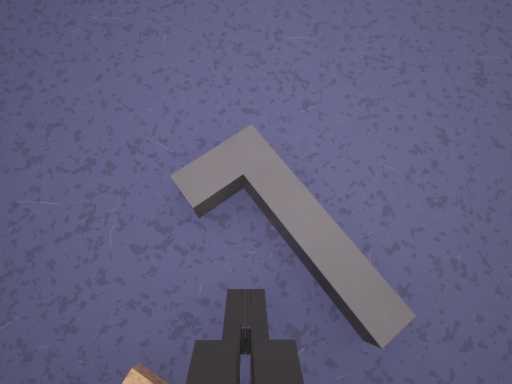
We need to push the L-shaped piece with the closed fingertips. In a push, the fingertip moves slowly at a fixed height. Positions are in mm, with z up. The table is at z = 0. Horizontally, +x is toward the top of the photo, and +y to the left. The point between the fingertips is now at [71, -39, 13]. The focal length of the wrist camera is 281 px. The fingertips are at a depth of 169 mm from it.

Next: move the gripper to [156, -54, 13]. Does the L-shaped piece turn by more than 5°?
Yes

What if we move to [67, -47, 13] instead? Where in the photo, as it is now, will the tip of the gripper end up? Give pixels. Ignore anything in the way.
[259, 308]

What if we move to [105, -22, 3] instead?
[220, 247]

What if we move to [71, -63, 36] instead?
[290, 302]

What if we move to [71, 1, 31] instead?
[170, 301]
